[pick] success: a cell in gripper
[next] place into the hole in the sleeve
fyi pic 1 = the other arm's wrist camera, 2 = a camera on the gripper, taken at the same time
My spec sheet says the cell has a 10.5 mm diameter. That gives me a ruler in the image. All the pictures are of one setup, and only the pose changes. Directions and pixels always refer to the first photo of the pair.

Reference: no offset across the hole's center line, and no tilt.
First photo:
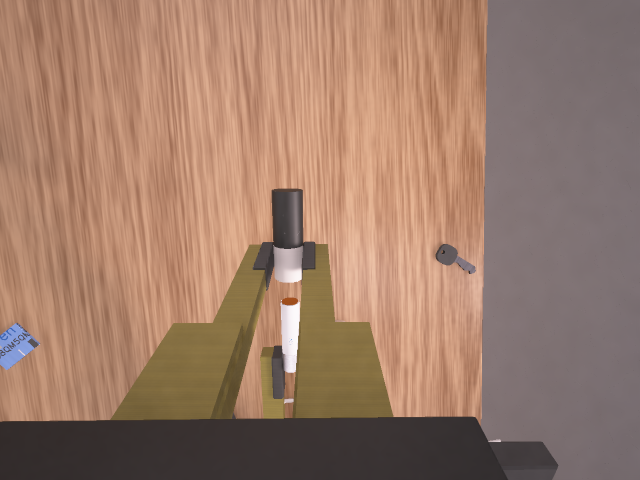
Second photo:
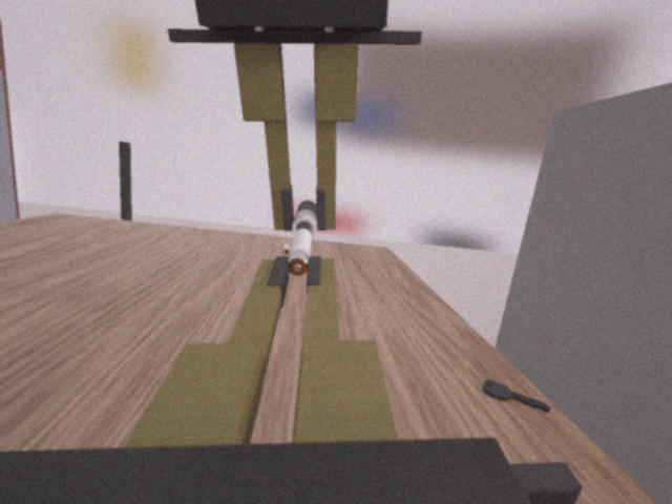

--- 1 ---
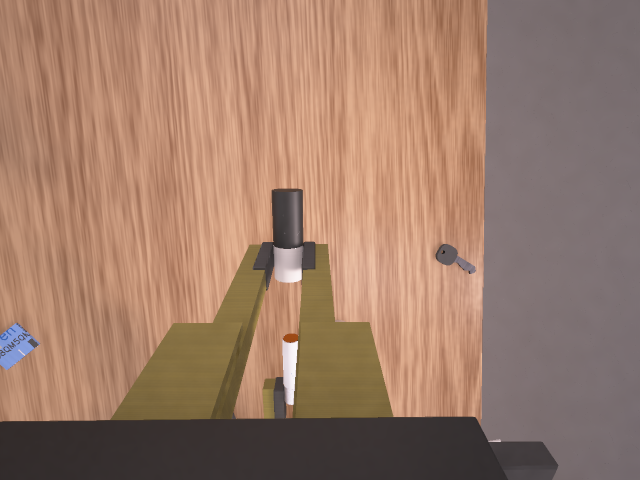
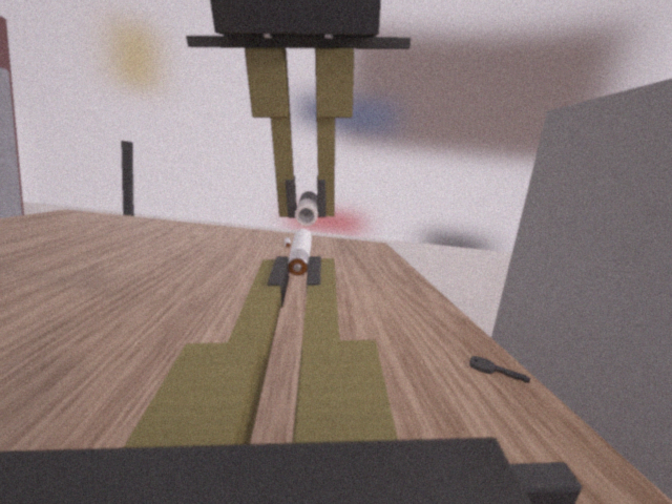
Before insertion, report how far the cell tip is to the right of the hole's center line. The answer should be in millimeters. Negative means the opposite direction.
0.1
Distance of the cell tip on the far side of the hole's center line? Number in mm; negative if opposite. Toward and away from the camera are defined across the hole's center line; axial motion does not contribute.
1.8
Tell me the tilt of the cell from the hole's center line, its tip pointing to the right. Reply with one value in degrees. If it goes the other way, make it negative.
0
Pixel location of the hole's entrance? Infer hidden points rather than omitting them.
(289, 277)
